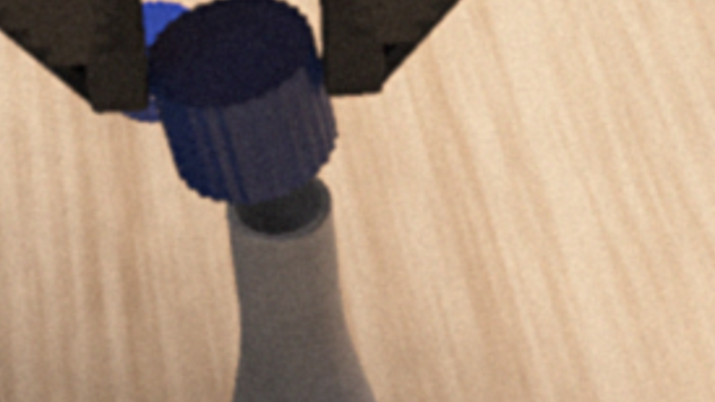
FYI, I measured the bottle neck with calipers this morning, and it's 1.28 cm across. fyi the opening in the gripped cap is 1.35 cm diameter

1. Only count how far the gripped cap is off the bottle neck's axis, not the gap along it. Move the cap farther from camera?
Yes

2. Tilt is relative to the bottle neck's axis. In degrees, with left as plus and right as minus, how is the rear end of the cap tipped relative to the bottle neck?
+6.7°

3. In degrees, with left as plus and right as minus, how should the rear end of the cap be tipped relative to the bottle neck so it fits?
-6.7°

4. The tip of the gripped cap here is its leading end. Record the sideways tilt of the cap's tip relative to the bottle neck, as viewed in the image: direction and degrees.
Right, 6.7°

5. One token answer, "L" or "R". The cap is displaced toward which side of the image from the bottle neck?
L

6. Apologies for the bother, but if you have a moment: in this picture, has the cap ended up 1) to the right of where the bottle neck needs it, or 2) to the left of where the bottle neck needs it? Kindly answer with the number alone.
2

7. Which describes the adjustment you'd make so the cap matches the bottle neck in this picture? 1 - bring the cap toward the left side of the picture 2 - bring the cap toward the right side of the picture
2
